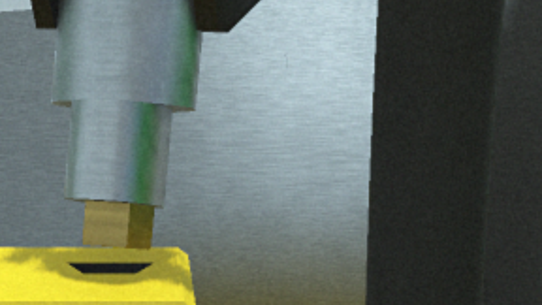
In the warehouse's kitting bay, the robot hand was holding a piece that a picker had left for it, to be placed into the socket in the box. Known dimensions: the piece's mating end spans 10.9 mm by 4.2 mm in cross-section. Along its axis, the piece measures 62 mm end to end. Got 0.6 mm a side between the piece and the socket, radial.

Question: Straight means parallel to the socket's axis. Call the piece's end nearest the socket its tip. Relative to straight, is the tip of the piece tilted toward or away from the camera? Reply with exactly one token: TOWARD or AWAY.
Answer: TOWARD

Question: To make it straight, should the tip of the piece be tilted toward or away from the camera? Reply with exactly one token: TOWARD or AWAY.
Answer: AWAY

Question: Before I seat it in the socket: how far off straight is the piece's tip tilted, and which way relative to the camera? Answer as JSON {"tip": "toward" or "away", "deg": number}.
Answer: {"tip": "toward", "deg": 16}

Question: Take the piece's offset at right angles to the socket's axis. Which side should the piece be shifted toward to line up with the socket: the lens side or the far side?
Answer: the far side

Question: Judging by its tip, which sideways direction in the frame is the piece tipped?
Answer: Left
